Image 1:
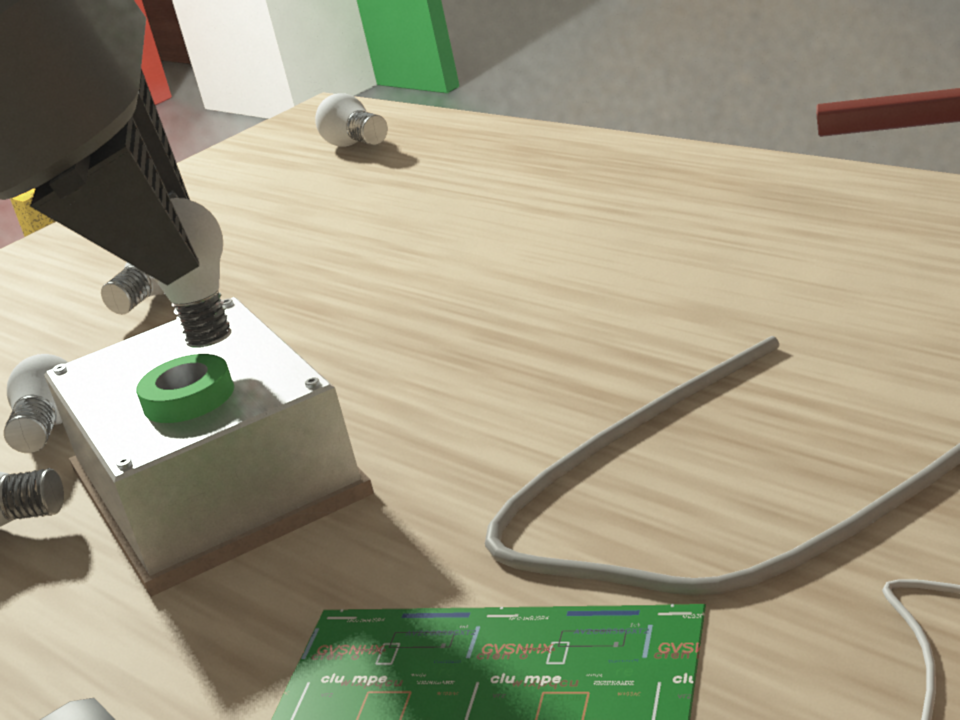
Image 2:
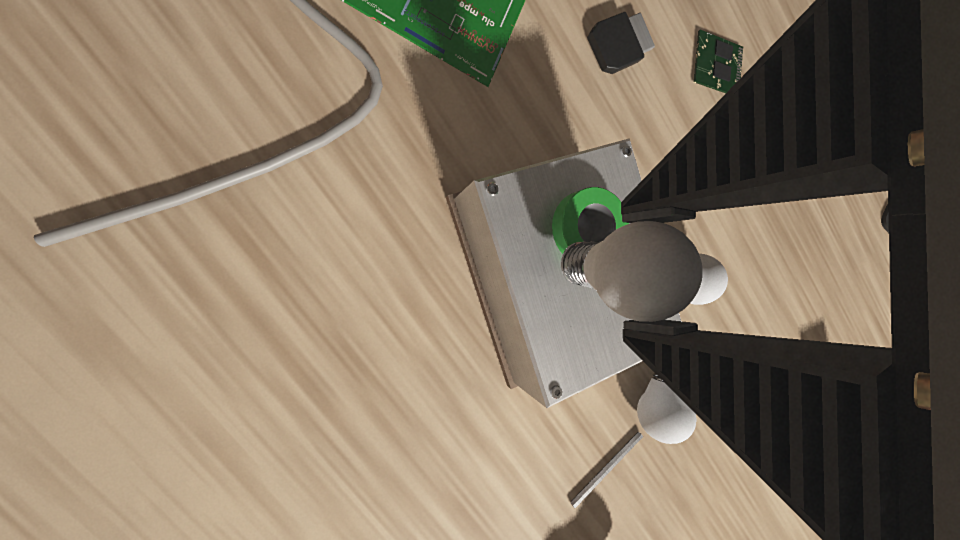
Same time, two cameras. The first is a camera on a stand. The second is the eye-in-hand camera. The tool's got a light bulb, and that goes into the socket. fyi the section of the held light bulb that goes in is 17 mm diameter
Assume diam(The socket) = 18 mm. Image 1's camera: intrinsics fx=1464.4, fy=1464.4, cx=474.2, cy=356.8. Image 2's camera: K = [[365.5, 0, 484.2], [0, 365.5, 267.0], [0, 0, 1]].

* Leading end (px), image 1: [209, 338]
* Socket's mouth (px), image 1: [181, 376]
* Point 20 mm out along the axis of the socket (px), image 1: [163, 323]
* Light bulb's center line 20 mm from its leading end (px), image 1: [192, 285]
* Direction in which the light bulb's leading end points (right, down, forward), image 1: [0.22, 0.90, 0.38]
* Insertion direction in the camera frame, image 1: [0.20, 0.86, 0.47]
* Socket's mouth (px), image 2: [597, 225]
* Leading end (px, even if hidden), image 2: [578, 263]
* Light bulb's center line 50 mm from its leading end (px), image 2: [684, 276]
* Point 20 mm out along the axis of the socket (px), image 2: [630, 218]
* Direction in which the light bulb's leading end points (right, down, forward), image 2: [-0.30, -0.08, 0.95]
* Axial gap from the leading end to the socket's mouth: 3.7 mm
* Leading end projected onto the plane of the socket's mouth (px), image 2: [573, 263]
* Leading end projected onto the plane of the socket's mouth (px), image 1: [212, 348]

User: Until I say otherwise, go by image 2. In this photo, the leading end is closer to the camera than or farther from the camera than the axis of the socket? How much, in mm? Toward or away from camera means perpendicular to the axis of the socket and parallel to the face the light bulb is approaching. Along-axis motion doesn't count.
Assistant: Closer, 12.9 mm

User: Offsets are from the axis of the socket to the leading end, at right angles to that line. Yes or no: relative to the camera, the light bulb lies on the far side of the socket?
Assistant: No

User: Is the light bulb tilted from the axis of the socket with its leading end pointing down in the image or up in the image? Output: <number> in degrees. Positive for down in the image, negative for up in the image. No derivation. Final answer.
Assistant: -5

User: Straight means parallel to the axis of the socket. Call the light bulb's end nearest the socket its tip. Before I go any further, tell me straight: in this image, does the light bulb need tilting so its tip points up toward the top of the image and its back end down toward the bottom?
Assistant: No

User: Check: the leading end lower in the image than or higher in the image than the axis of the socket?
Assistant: Lower

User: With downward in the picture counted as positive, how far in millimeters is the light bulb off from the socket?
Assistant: +13.7 mm
